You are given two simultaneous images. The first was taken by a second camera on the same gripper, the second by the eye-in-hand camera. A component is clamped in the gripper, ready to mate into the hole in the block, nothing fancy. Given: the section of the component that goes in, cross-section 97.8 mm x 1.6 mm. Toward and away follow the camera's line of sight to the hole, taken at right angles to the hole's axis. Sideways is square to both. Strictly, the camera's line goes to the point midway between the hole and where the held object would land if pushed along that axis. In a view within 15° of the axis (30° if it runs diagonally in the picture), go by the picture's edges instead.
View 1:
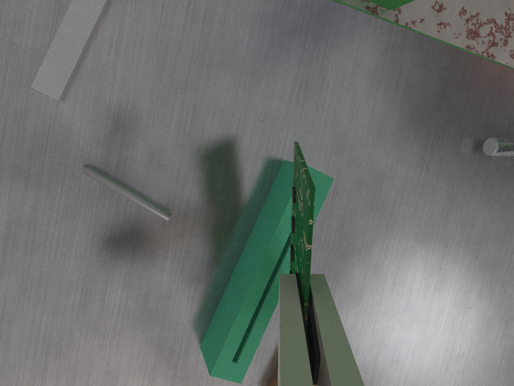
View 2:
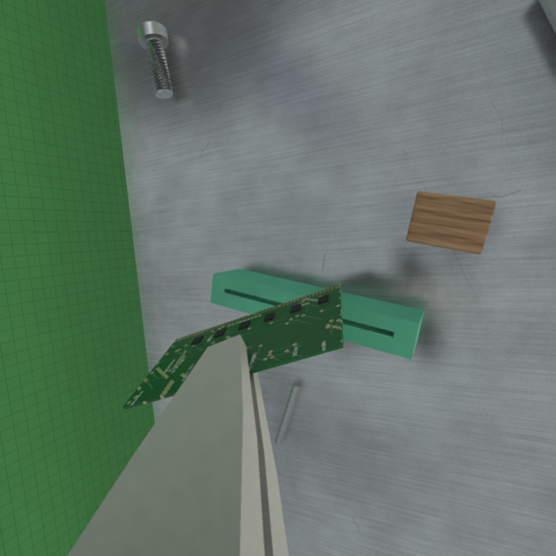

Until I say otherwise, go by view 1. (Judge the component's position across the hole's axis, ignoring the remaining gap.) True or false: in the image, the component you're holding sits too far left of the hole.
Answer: False
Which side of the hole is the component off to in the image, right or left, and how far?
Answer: Right, 4.5 mm
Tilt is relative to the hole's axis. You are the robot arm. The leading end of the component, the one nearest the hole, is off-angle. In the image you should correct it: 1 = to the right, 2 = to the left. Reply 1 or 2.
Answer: 2
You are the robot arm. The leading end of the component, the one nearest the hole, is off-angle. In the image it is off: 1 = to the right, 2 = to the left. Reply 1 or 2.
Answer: 1
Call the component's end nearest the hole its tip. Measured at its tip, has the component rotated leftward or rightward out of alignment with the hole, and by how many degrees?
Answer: Rightward, 18°
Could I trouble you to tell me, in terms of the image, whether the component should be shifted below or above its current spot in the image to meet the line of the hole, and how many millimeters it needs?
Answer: Below, 21.3 mm
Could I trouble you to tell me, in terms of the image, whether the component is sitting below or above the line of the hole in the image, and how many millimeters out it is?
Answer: Above, 21.3 mm
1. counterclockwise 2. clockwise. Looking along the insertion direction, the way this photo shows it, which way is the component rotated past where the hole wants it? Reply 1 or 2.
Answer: 1
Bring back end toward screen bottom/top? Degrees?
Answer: Toward screen top, 12°
